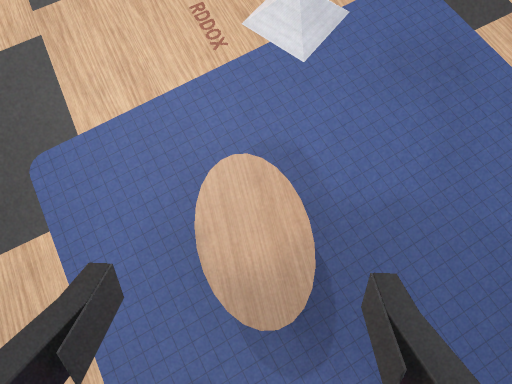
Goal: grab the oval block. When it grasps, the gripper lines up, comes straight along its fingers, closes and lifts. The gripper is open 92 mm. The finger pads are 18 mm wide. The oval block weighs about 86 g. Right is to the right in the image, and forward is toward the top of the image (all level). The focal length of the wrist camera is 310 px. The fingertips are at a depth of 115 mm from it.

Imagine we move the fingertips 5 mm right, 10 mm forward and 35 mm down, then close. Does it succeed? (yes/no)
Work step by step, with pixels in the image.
Open fingertips: (164, 263) and (352, 269)
Their height above the table: 32 mm
Way in: clear.
The fingers overlap it by 19 mm from their tips.
Width at the pads: 55 mm
Once gripped, the pads press on it about 15° from head-on.
Weight: about 86 g
Center of mass: (254, 240)
The pads can hold that.
Answer: yes

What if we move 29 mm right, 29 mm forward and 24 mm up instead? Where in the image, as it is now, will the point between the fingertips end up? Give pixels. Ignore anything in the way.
(323, 189)

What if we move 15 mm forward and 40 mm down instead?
(246, 256)

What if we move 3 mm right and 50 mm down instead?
(253, 287)

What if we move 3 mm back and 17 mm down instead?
(243, 293)
